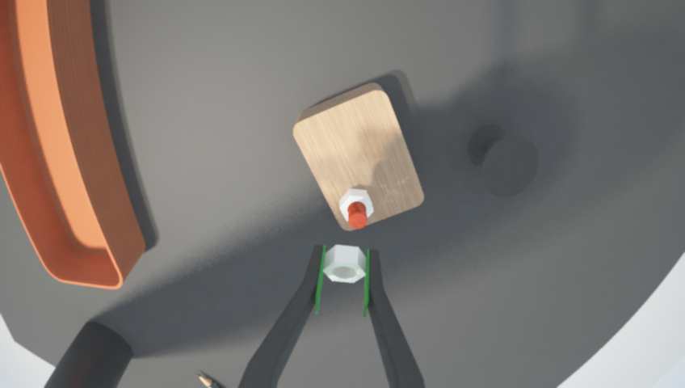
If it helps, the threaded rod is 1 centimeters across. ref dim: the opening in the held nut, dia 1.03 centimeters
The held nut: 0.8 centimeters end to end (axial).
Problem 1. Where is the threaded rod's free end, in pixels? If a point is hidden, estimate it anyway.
(358, 221)

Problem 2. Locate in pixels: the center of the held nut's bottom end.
(345, 255)

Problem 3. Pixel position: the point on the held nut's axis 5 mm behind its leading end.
(344, 265)

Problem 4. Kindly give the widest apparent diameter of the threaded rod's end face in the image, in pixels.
19 px

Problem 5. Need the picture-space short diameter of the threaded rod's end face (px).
16 px

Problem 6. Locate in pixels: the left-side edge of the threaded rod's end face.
(348, 222)

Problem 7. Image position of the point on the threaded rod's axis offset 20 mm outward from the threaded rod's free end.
(360, 245)

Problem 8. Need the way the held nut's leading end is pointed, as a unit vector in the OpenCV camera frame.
[0.07, -0.72, 0.69]

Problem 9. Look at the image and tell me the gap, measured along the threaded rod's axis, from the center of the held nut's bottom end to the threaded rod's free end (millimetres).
30.1 mm

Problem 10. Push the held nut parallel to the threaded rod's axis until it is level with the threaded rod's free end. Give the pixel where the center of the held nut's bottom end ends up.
(344, 218)

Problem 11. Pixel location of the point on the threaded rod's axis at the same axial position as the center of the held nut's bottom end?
(361, 258)

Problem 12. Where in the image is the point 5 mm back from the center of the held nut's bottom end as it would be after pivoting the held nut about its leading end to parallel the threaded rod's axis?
(345, 263)

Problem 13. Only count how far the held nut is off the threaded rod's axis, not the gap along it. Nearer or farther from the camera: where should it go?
farther

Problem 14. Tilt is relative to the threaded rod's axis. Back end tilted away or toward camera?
away

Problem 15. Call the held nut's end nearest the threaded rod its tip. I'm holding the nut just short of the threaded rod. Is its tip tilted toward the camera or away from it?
Toward the camera.
